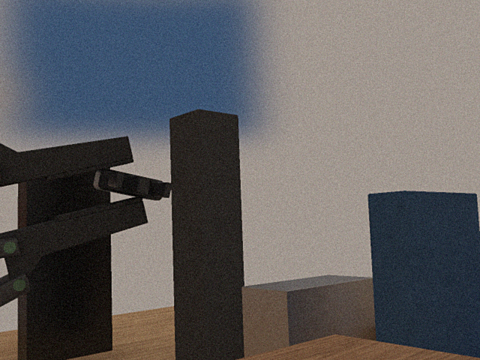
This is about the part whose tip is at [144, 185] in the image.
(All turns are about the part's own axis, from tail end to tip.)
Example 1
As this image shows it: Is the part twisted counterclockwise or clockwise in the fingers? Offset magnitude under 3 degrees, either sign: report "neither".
clockwise

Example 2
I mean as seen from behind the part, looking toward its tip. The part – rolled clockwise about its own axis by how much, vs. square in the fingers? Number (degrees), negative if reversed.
-25.0

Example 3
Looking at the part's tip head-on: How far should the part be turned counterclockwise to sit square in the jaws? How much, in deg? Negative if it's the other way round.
+25.0

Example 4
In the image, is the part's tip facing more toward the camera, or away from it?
toward

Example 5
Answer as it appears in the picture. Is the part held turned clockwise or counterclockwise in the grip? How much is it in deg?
clockwise, 25.0 degrees
